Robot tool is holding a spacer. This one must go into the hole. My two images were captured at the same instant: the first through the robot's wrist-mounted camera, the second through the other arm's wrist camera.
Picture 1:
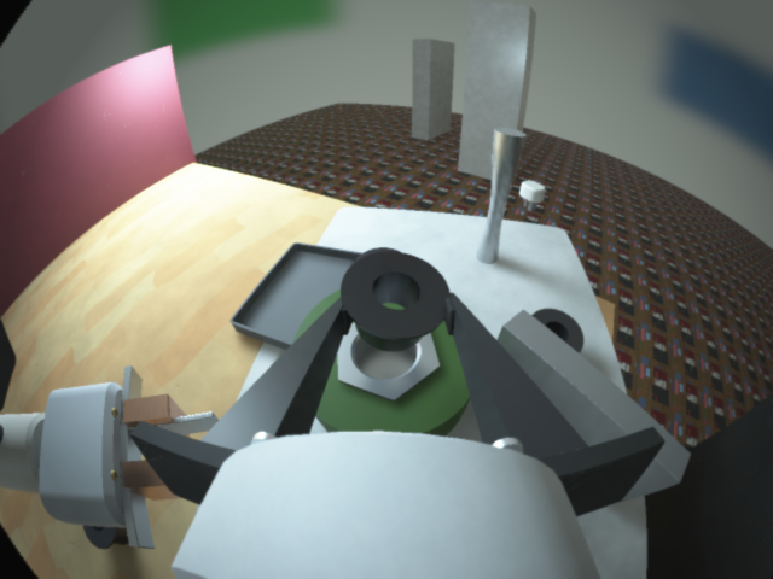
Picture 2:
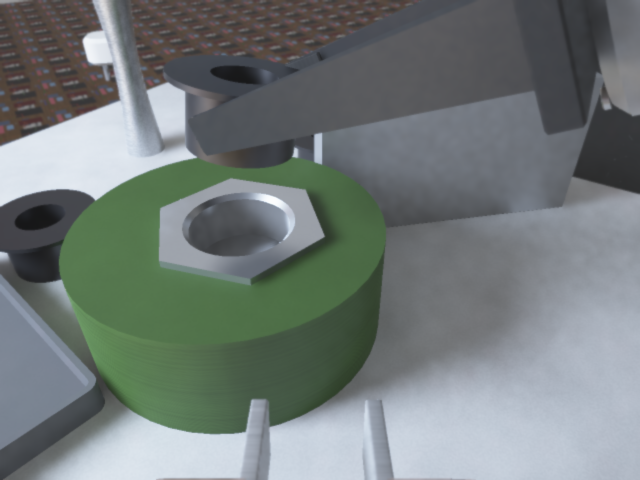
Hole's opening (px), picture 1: (385, 349)
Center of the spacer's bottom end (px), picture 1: (390, 319)
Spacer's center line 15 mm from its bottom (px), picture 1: (394, 302)
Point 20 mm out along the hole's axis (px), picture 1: (383, 329)
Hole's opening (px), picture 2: (239, 221)
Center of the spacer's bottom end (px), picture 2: (240, 146)
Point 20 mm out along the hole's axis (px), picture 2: (233, 176)
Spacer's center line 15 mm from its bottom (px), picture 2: (243, 104)
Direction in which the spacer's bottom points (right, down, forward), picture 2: [-0.14, 0.85, 0.51]
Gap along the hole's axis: 30.3 mm
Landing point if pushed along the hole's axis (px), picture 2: (248, 217)
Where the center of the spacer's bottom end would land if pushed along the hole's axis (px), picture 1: (392, 351)
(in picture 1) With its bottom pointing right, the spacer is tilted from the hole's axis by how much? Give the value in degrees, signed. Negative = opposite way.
-8
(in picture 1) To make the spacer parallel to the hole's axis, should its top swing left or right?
Left
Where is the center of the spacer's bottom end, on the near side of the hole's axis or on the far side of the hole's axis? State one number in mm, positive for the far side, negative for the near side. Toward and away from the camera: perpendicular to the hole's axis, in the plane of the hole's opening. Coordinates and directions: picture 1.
-1.8
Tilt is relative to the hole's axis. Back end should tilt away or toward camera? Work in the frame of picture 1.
away
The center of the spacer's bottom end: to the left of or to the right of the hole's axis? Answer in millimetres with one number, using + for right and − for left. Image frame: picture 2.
3.7
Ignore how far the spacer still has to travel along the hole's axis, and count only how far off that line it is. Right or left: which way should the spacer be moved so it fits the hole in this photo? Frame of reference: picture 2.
left
